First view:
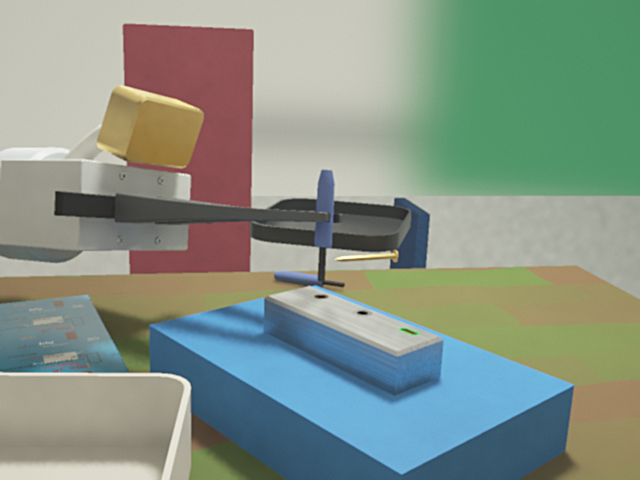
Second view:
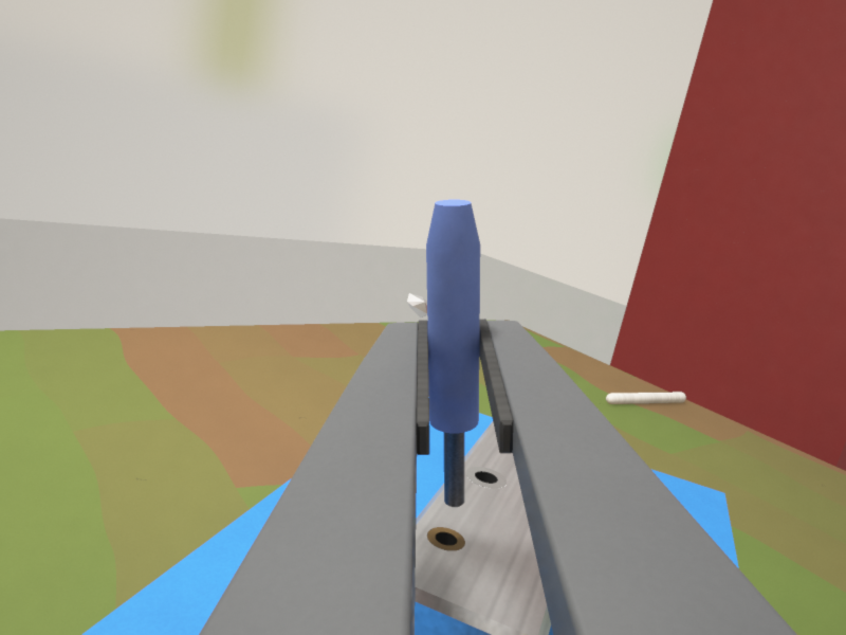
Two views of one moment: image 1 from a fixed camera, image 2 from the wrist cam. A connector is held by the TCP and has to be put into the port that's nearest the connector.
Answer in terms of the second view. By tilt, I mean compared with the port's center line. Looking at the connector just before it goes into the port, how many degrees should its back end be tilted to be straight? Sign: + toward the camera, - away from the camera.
-7.4°

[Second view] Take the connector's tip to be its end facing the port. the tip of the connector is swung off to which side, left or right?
right
